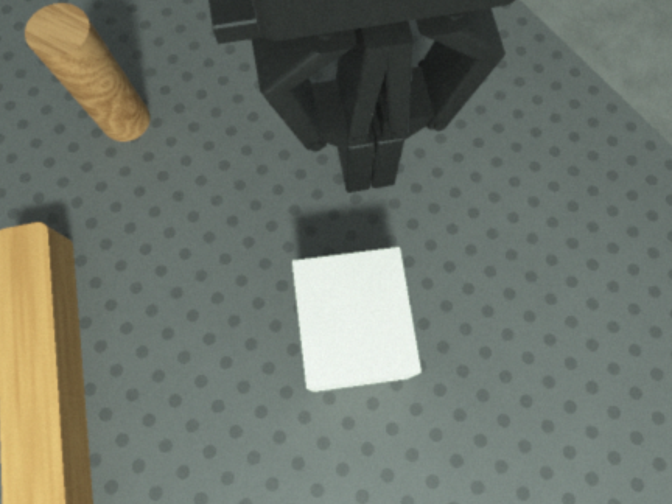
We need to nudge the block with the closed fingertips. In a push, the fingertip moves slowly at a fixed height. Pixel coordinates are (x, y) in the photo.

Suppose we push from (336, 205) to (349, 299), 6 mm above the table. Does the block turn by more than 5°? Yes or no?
No
